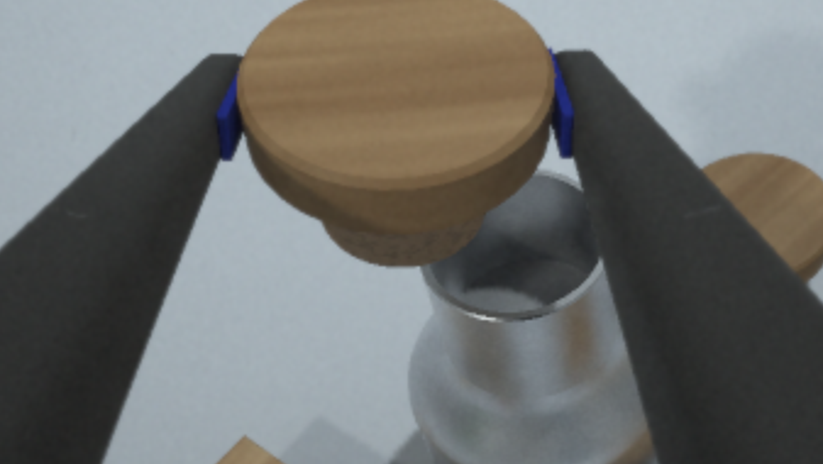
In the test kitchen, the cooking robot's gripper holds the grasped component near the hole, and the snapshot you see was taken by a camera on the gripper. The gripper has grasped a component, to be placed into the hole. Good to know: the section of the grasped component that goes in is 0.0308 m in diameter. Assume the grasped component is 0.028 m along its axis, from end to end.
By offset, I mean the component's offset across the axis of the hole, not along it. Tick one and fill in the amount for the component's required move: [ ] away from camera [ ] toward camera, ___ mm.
Away from camera, 5.0 mm
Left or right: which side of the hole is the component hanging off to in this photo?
left
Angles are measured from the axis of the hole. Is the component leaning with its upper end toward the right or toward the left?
Its upper end is leaning toward the right.
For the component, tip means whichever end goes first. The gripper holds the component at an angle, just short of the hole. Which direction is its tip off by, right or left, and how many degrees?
Left, 9 degrees
